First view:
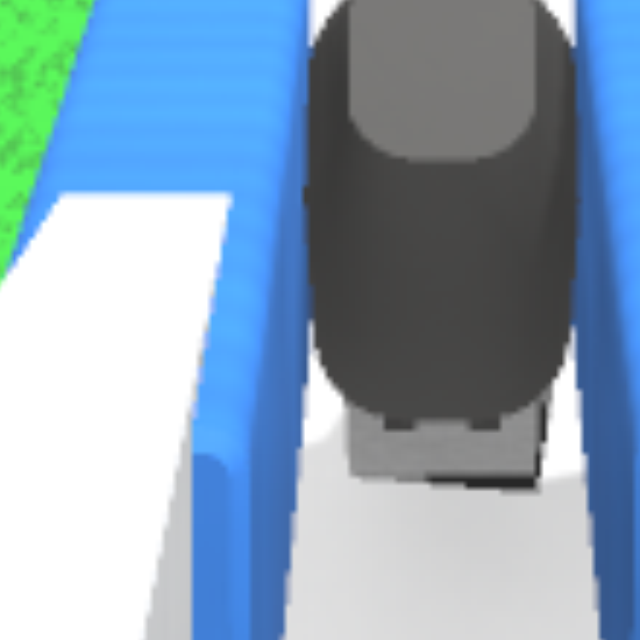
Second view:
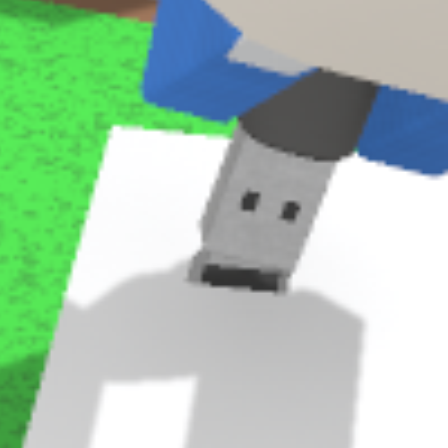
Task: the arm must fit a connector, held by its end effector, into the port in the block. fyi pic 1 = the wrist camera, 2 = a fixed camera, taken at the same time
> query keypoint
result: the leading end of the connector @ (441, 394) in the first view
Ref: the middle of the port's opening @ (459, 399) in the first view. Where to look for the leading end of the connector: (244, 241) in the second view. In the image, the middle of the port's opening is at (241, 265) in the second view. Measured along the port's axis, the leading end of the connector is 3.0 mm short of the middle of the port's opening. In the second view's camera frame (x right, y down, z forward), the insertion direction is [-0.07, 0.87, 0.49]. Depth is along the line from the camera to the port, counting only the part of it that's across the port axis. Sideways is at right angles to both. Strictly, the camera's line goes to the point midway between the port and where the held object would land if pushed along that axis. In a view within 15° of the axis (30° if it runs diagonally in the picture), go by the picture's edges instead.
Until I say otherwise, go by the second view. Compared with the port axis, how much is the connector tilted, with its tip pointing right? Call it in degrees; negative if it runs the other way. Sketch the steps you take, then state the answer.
Tip at (244, 241)
10 mm back along its center line: (282, 140)
If it were straight, that would be at (252, 135)
The difference has a component of 30.3 px right
At about 12.11 px/mm, that's 30.3 / 12.11 = 2.5 mm
Its rear end leans asin(2.5 / 10) = 14° that way, so its tip points left
Answer: -14
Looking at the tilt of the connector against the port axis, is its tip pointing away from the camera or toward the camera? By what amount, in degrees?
toward, 1 degree
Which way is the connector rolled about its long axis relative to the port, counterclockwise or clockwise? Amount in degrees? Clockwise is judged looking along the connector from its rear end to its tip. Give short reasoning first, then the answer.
Across its tip, its midline runs from (199, 230) to (289, 252)
Matched to the port, that would run from (199, 225) to (289, 256)
So it's rolled about 11° counterclockwise
Answer: counterclockwise, 11 degrees
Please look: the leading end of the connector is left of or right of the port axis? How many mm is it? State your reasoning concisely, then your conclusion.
Tip at (244, 241), port at (241, 265)
Gap along the axis ≈ 3.0 mm
Pushed straight in, it lands at (241, 272)
Its miss has a component of 1.3 px right
Scale that way ≈ 11.87 px/mm
Offset = 1.3 / 11.87 = 0.1 mm
Answer: right, 0.1 mm
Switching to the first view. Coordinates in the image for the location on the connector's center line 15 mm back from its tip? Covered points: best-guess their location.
(441, 236)
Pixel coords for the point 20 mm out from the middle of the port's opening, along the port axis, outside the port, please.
(336, 185)
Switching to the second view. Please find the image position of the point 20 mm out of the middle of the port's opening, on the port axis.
(258, 53)
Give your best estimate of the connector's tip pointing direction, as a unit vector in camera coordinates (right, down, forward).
[-0.32, 0.83, 0.46]
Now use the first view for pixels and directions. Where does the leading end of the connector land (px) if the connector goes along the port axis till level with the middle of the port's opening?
(458, 423)
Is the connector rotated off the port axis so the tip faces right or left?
left
